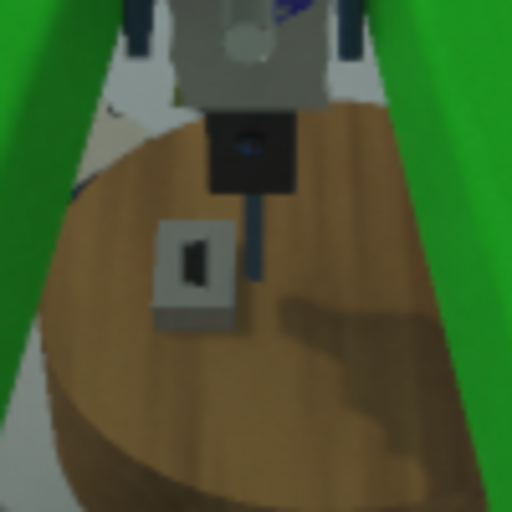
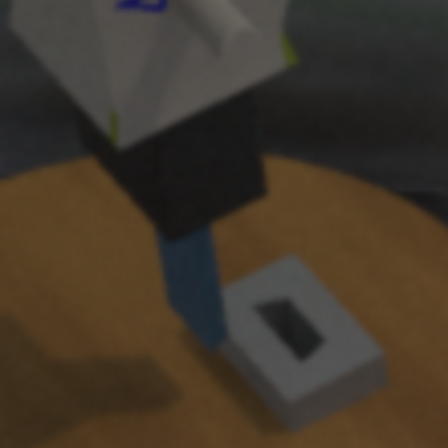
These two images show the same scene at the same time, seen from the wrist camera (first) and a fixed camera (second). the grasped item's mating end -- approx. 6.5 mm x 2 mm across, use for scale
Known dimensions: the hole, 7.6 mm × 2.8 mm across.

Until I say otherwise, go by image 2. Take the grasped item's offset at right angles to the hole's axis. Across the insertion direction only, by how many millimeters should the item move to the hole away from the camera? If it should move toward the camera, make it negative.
+0.7 mm
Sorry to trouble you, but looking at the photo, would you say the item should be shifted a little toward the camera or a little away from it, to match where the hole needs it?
away
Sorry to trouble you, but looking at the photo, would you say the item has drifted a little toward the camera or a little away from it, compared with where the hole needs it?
toward
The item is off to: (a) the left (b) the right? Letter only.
a
